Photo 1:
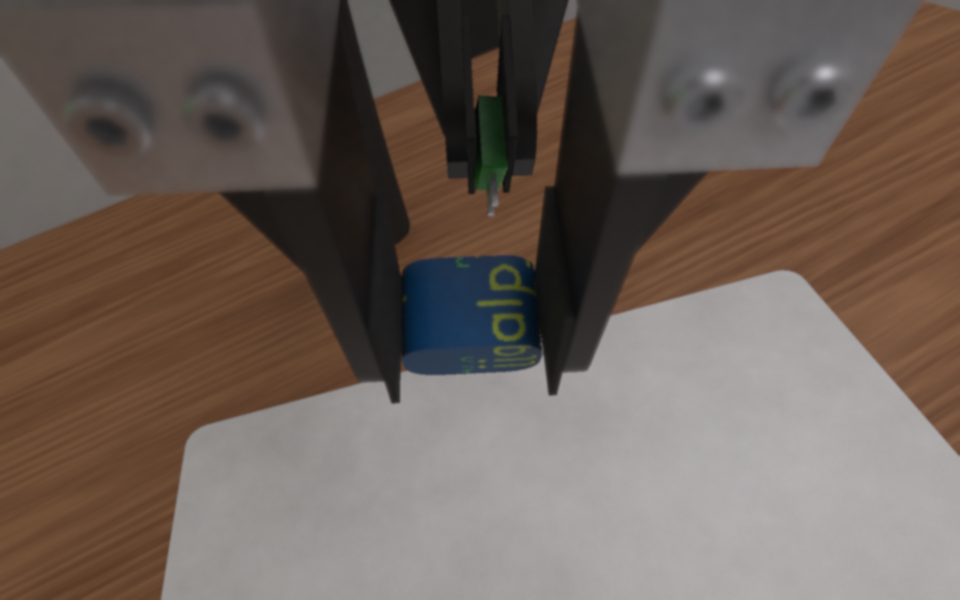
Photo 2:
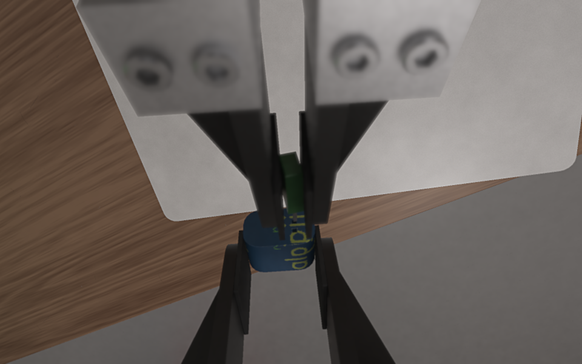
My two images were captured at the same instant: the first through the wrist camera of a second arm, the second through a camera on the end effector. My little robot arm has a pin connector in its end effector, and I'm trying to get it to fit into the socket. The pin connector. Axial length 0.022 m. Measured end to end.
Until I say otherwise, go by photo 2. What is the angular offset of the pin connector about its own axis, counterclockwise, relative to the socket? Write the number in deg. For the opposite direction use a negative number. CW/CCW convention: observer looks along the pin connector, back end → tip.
10
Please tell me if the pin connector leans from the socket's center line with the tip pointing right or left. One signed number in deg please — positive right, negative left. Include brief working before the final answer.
Tip at (293, 215)
20 mm back along its center line: (291, 169)
If it were straight, that would be at (290, 167)
The difference has a component of 0.1 px right
At about 3.95 px/mm, that's 0.1 / 3.95 = 0.0 mm
Its back end leans asin(0.0 / 20) = 0° that way
So: 0
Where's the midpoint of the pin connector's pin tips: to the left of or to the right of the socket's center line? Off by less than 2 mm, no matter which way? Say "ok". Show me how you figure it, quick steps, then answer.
Tip at (293, 215), socket at (294, 225)
Gap along the axis ≈ 10.7 mm
Pushed straight in, it lands at (294, 235)
Its miss has a component of 0.0 px right
Scale that way ≈ 3.13 px/mm
Offset = 0.0 / 3.13 = 0.0 mm
So: ok
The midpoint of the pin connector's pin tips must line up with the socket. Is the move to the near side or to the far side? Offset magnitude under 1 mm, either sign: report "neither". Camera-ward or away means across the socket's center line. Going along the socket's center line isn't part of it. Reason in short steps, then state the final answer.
Photo 2: tip at (293, 215), socket at (294, 225)
Photo 1: tip at (492, 209), socket at (496, 273)
Let g be the gap along the axis, d the offset away from photo 2's camera, and s the offset to the right in photo 2
s ≈ 0.0 mm
In photo 2 it looks 3.1 mm out along the axis: 0.58 g + 0.81 d = 3.1
In photo 1 it looks 11.3 mm out along the axis: 0.9 g - 0.43 d - 0.02 s = 11.3
Solving: g = 10.7 mm, d = -3.8 mm
So: far side
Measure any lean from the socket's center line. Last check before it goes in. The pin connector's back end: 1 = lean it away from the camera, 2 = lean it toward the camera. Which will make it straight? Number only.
1
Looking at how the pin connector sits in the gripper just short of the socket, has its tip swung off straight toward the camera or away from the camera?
Its tip has swung 2° away from the camera.
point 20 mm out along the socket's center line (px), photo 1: (489, 178)
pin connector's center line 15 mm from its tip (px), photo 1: (488, 139)
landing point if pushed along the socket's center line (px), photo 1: (496, 263)
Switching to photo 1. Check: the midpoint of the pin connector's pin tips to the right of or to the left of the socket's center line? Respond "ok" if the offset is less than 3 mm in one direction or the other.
ok
